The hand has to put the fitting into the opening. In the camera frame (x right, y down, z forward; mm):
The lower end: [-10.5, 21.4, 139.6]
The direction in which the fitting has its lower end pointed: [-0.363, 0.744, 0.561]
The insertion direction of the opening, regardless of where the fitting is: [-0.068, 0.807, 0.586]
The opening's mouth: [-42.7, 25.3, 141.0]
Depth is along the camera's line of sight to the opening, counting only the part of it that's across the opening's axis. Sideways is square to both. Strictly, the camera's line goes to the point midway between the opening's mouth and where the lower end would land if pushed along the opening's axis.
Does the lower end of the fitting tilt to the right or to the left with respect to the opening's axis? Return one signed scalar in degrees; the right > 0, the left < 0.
-17
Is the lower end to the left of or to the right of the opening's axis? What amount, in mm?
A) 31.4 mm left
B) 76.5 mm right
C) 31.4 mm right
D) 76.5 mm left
C
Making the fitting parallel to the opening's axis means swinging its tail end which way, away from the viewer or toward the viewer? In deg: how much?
away, 4 deg
